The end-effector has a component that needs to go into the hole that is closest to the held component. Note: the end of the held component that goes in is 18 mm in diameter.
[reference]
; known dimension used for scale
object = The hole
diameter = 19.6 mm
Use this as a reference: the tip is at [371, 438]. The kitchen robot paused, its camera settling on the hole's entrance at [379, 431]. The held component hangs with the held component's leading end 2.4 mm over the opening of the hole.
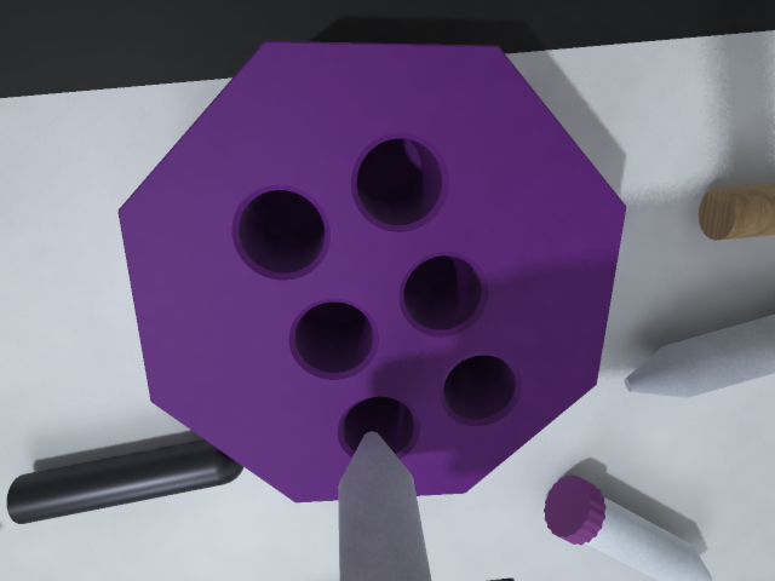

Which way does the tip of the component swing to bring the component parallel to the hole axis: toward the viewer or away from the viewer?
away
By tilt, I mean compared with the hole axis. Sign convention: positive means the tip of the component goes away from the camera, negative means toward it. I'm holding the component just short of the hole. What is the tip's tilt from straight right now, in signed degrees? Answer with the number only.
-8
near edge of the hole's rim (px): [375, 399]
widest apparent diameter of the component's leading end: 17 px
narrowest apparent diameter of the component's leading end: 13 px
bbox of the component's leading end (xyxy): [363, 431, 379, 444]
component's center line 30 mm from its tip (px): [381, 540]
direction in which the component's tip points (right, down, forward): [-0.10, -0.47, 0.88]
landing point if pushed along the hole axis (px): [371, 432]
